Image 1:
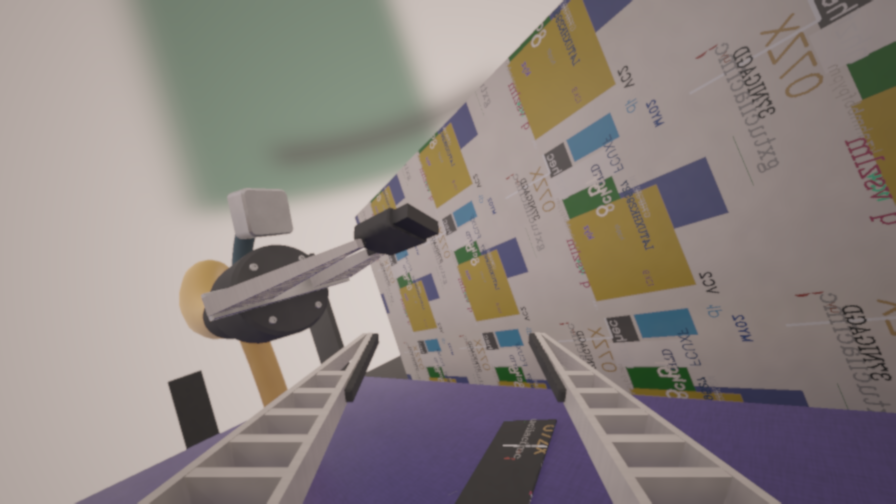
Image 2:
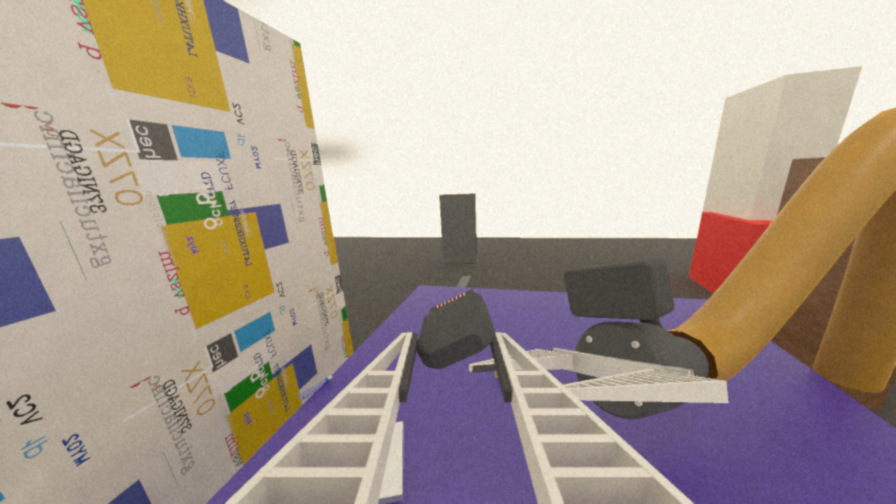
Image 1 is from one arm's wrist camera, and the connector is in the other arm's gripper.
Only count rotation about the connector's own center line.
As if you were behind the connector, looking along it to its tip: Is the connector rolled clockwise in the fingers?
no

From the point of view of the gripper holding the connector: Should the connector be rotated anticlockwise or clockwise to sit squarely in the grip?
clockwise
